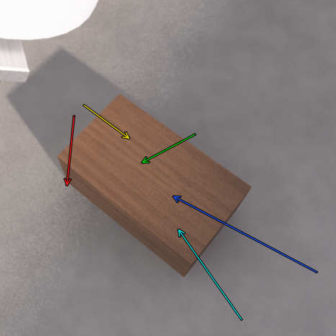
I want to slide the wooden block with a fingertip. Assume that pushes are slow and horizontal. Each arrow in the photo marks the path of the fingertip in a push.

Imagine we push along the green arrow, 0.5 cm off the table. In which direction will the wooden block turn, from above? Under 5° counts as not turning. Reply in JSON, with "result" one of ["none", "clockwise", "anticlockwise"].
{"result": "anticlockwise"}

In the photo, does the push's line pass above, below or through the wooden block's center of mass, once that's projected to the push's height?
Above it

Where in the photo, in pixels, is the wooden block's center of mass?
[151, 184]

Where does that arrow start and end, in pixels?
From [194, 134] to [142, 162]
